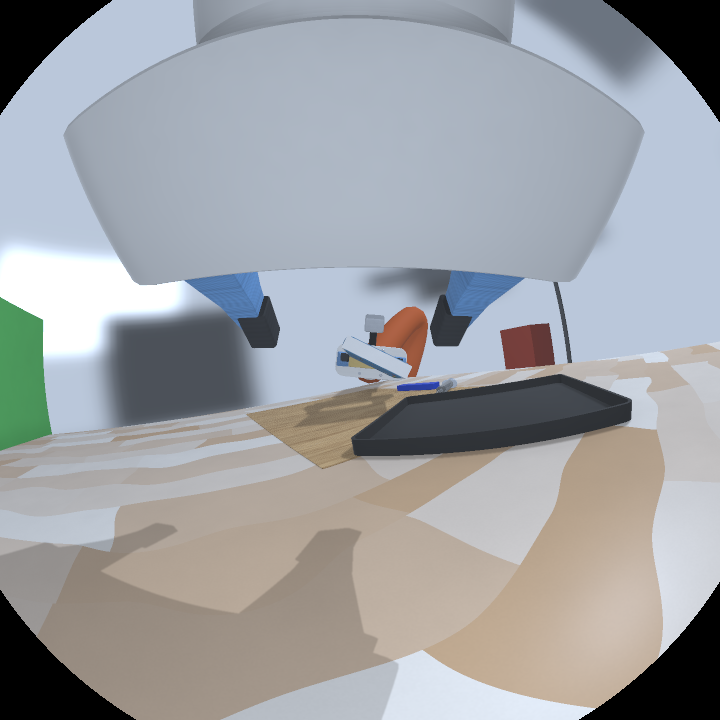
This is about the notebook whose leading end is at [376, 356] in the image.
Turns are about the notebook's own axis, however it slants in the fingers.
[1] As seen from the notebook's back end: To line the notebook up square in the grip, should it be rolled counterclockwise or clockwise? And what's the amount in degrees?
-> clockwise, 21°
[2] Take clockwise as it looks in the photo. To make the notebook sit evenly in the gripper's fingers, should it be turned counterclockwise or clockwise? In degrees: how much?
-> counterclockwise, 21°
